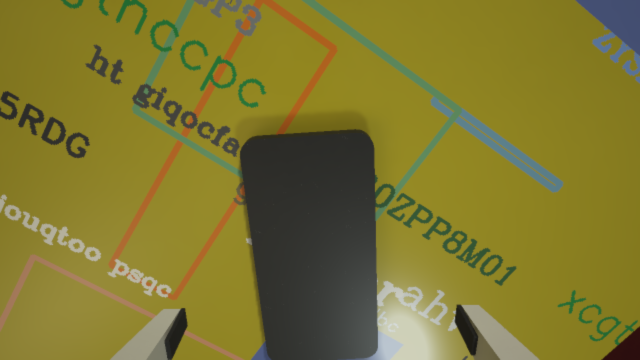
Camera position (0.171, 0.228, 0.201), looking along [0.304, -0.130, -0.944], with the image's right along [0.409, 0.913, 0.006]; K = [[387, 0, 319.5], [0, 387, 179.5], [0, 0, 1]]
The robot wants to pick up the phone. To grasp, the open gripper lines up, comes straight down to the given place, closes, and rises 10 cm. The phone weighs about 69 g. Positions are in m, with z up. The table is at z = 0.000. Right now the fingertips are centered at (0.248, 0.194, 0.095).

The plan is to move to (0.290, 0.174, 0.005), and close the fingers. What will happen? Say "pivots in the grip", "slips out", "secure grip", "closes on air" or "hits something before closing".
secure grip

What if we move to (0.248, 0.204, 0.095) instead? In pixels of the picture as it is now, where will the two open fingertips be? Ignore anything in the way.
(211, 306) and (482, 303)

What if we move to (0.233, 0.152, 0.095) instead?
(52, 326) and (319, 322)
